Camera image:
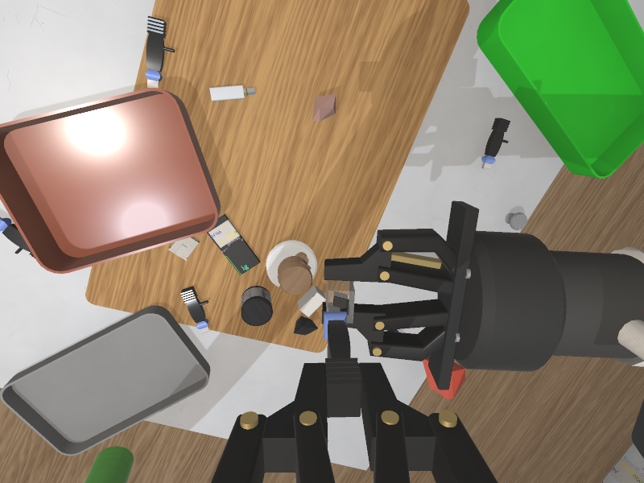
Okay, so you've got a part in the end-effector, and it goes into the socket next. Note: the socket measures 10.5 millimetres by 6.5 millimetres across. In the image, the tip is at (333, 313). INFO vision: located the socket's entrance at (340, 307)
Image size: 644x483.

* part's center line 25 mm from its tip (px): (337, 342)
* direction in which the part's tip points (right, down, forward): [-0.04, -0.29, 0.96]
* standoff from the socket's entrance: 0.6 mm
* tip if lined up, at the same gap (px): (341, 307)
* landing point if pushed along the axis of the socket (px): (333, 312)
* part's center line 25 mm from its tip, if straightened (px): (336, 342)

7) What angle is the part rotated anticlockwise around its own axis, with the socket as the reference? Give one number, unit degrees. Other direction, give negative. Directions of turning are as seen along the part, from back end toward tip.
1.9

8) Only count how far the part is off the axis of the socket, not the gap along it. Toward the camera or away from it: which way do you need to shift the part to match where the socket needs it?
Toward

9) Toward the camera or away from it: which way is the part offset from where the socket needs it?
Away
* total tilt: 0.8°
